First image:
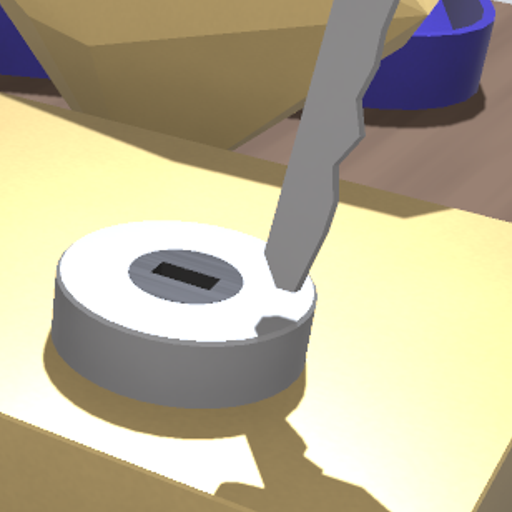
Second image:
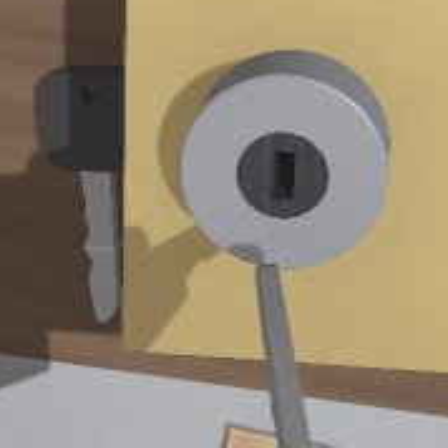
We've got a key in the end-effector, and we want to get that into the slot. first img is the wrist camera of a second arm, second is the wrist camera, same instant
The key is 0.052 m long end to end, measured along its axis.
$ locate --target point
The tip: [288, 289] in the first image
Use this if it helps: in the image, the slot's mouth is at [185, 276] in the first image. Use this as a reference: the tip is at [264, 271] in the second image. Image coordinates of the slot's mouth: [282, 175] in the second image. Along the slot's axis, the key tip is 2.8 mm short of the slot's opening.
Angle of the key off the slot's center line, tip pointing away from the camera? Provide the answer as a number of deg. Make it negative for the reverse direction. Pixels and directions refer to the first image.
-17

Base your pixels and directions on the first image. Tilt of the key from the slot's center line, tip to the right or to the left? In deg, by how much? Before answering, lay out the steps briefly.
Tip at [288, 289]
20 mm back along its center line: [344, 90]
If it were straight, that would be at [322, 99]
The difference has a component of 23.0 px to the right
At about 11.0 px/mm, that's 23.0 / 11.0 = 2.1 mm
Its tail end leans asin(2.1 / 20) = 6° that way, so its tip points to the left
So: 6° left

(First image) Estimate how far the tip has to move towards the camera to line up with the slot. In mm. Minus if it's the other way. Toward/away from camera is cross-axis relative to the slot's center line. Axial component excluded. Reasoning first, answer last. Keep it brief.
The first image: tip at [288, 289], slot at [185, 276]
The second image: tip at [264, 271], slot at [282, 175]
Let g be the gap along the axis, d the offset away from the first image's camera, and s the offset to the right in the first image
s ≈ 10.4 mm
In the first image it looks 0.0 mm out along the axis: 0.89 g + 0.46 d - 0.02 s = 0.0
In the second image it looks 1.2 mm across the axis (right is positive): 0.85 d + 0.52 s = 1.2
Solving: g = 2.8 mm, d = -5.0 mm
So: -5.0
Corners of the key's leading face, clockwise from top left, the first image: [275, 287], [282, 285], [300, 290], [293, 293]
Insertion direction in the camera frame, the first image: [-0.01, 0.85, 0.52]
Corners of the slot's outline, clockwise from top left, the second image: [272, 150], [295, 152], [293, 200], [270, 198]
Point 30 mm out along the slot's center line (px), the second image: [221, 389]
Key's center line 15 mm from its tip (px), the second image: [281, 374]
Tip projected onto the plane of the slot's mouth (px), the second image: [269, 255]
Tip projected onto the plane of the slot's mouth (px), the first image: [283, 313]
